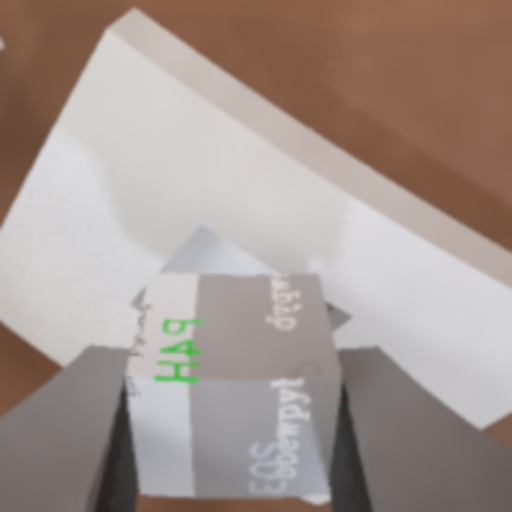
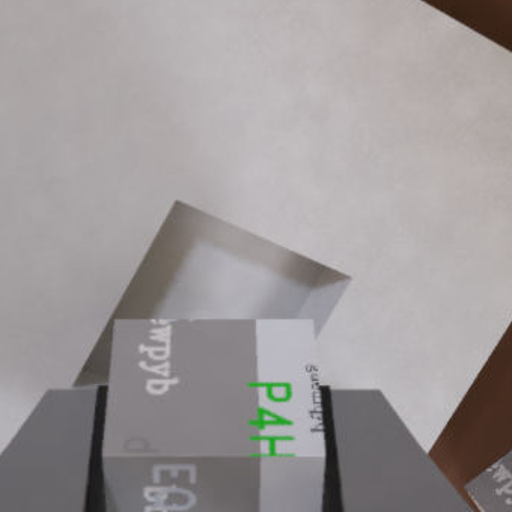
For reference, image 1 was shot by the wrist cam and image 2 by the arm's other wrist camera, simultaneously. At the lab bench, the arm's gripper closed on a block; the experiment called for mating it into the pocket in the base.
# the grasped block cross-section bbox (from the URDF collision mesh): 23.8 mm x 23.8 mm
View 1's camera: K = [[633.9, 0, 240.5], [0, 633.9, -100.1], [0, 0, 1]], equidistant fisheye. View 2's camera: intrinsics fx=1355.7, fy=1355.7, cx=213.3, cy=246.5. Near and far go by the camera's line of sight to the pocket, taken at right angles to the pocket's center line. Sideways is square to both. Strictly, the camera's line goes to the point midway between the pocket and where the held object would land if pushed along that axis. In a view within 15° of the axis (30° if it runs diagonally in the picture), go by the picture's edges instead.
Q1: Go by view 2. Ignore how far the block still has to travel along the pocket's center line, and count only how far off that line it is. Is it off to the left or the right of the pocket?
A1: left
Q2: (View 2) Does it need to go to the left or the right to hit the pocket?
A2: right
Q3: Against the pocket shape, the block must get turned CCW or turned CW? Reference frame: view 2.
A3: CW
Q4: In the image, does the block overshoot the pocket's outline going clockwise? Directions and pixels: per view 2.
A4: No.
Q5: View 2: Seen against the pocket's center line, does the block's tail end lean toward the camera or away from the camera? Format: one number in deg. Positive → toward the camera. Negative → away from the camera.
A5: -3
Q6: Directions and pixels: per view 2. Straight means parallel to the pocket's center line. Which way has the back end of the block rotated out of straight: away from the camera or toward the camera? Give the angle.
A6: Away from the camera, 3°
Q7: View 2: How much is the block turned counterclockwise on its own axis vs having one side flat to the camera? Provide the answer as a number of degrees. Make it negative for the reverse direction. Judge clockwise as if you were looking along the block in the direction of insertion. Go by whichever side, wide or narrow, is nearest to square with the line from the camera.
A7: 0
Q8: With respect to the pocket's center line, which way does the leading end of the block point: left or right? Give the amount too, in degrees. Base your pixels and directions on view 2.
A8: Right, 21 degrees
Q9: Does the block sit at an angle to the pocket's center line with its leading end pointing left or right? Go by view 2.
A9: Right
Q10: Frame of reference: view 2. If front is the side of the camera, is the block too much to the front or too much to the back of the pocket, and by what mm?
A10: Too much to the back, 2.4 mm.
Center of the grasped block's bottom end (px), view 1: (234, 336)
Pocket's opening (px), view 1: (233, 314)
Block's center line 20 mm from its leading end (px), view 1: (233, 429)
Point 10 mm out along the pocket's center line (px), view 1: (213, 358)
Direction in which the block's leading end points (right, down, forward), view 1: [-0.01, 0.01, 1.00]
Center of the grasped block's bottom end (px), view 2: (213, 392)
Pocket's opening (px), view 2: (214, 331)
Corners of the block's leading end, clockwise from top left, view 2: (114, 319), (312, 319), (305, 459), (122, 459)
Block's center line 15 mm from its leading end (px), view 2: (213, 480)
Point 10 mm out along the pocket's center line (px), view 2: (239, 367)
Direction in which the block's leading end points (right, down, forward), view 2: [0.00, -0.60, 0.80]
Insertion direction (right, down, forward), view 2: [-0.30, -0.39, 0.87]
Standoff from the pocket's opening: 8.0 mm
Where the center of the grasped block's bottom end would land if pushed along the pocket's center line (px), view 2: (195, 362)
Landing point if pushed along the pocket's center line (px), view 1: (249, 301)
